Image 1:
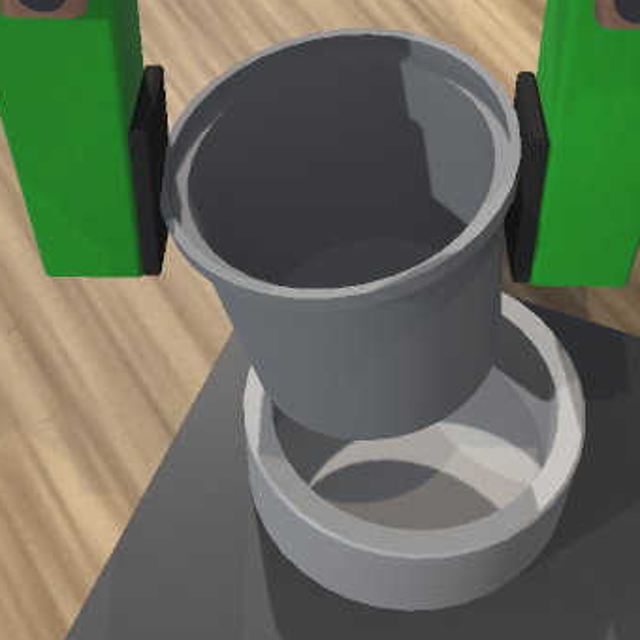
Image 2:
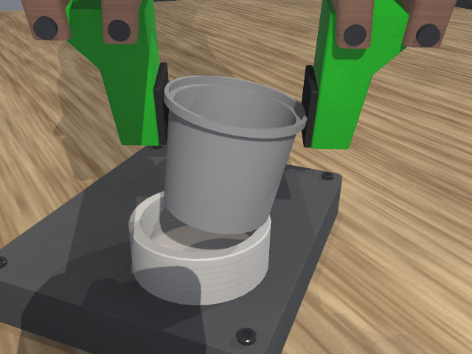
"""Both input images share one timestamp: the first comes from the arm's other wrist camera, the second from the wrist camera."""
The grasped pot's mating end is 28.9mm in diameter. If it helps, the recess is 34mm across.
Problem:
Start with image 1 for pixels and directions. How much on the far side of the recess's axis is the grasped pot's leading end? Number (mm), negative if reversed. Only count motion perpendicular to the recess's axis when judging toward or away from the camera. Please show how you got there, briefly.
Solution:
Image 1: lower end at (375, 333), recess at (414, 400)
Image 2: lower end at (217, 203), recess at (200, 217)
Let g be the gap along the axis, d the offset away from image 1's camera, and s the offset to the right in image 1
s ≈ -5.3 mm
In image 1 it looks 7.2 mm out along the axis: 0.54 g + 0.84 d + 0.03 s = 7.2
In image 2 it looks 3.8 mm out along the axis: 0.85 g - 0.51 d + 0.08 s = 3.8
Solving: g = 7.4 mm, d = 4.0 mm
Answer: 4.0

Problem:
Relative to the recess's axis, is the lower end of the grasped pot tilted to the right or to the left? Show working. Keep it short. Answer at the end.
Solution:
Lower end at (375, 333)
20 mm back along its center line: (350, 219)
If it were straight, that would be at (382, 220)
The difference has a component of 31.8 px to the left
At about 9.73 px/mm, that's 31.8 / 9.73 = 3.3 mm
Its rear end leans asin(3.3 / 20) = 9° that way, so its lower end points to the right
Answer: Right

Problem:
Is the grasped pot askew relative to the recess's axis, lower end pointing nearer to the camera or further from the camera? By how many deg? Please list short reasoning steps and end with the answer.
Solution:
Lower end at (375, 333)
20 mm back along its center line: (350, 219)
If it were straight, that would be at (382, 220)
The difference has a component of 0.2 px further from the camera
At about 7.48 px/mm, that's 0.2 / 7.48 = 0.0 mm
Its rear end leans asin(0.0 / 20) = 0° that way
Answer: 0 degrees

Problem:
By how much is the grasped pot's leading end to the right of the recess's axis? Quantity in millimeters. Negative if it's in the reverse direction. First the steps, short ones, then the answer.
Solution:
Lower end at (375, 333), recess at (414, 400)
Gap along the axis ≈ 7.4 mm
Pushed straight in, it lands at (372, 368)
Its miss has a component of 44.7 px to the left
Scale that way ≈ 8.4 px/mm
Offset = 44.7 / 8.4 = 5.3 mm
Answer: -5.3

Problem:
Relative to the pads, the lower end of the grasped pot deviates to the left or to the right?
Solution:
Right
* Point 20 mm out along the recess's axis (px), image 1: (426, 299)
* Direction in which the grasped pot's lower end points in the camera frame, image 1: [0.15, 0.57, 0.81]
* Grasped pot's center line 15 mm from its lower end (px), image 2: (226, 154)
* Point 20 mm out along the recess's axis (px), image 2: (199, 153)
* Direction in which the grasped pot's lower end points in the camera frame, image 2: [-0.18, 0.87, 0.46]
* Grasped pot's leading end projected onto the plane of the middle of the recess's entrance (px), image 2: (217, 226)

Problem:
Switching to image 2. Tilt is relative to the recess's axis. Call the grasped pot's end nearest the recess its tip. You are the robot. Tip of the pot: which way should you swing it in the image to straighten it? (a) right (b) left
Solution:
a

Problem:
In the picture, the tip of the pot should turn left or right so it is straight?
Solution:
right
